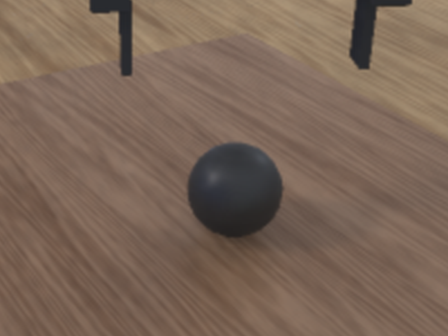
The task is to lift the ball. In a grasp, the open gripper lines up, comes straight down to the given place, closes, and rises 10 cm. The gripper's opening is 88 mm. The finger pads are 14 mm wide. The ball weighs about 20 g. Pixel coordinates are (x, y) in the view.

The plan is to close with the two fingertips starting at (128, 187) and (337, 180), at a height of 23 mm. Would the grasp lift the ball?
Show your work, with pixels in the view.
Way in: clear.
The fingers overlap it by 17 mm from their tips.
Width at the pads: 38 mm
Once gripped, the pads press on it about 10° from head-on.
Weight: about 20 g
Center of mass: (234, 189), 1 mm horizontally from the middle of where it's gripped
The pads can hold that.
Answer: Yes
